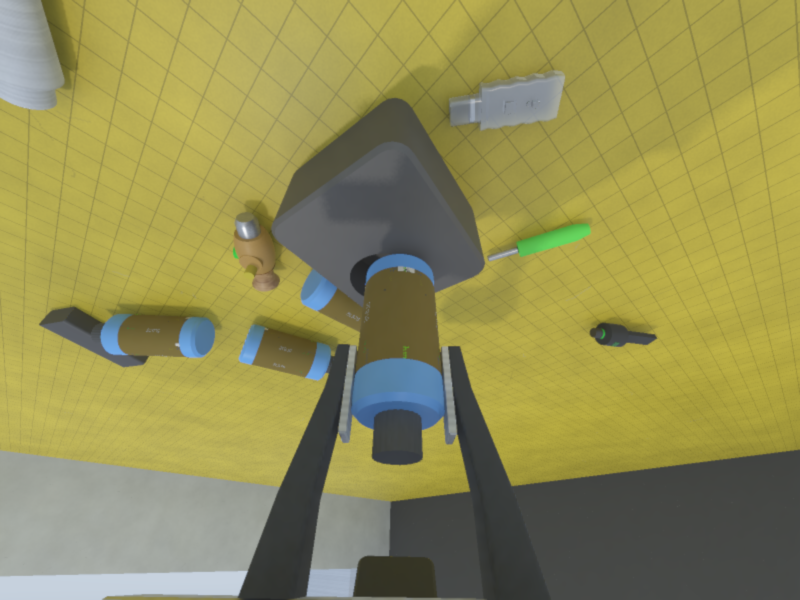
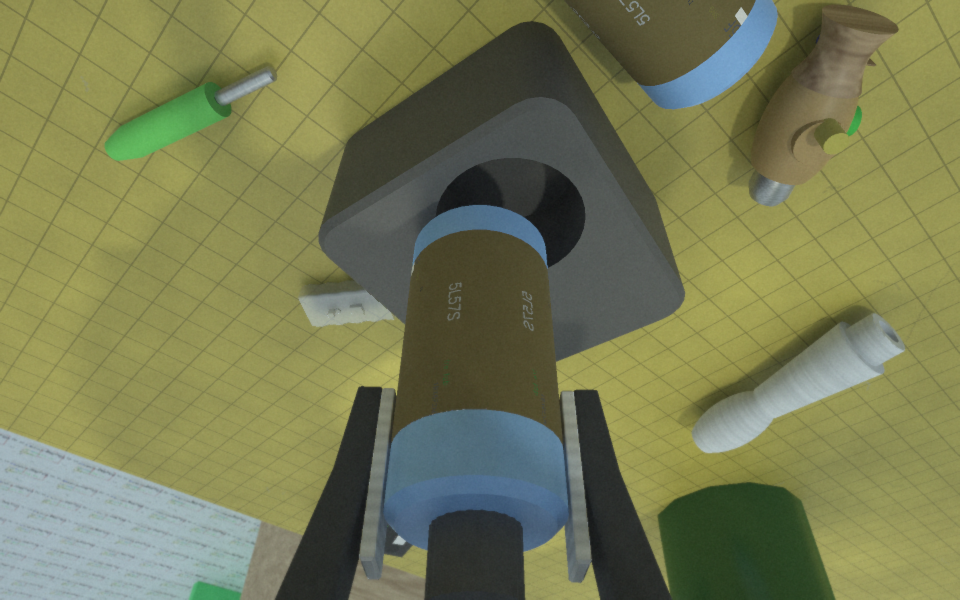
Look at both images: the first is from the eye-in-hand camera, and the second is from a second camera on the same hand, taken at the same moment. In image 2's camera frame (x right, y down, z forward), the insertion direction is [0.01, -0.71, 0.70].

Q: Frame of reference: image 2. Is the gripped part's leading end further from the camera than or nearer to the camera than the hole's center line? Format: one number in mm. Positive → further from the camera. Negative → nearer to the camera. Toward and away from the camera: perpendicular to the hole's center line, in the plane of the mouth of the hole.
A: 5.7

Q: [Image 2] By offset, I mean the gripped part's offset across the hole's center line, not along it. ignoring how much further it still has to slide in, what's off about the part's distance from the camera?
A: it's too far

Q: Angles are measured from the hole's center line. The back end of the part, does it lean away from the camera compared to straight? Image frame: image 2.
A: Yes

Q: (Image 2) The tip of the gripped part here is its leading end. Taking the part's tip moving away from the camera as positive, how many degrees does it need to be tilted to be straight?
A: 3°

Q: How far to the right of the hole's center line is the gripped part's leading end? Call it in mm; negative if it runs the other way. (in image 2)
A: -7.2

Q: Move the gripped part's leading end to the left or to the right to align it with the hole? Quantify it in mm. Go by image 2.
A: 7.2 mm right

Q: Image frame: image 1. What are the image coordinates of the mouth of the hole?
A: [385, 280]

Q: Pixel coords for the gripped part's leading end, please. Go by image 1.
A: [400, 276]

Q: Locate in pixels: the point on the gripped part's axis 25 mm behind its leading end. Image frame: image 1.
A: [399, 318]

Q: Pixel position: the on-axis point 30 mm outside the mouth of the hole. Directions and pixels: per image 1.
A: [383, 331]

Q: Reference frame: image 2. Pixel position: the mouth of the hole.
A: [510, 222]

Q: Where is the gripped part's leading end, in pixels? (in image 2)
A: [480, 250]

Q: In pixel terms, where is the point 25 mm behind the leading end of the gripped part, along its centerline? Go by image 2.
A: [478, 332]

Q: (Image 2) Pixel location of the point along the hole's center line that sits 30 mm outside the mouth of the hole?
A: [513, 315]

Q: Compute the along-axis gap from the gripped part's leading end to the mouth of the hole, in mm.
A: 3.3

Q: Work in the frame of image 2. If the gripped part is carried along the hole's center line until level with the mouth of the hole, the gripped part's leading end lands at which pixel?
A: [480, 241]

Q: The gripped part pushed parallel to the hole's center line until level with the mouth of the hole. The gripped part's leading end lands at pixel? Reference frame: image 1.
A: [400, 271]
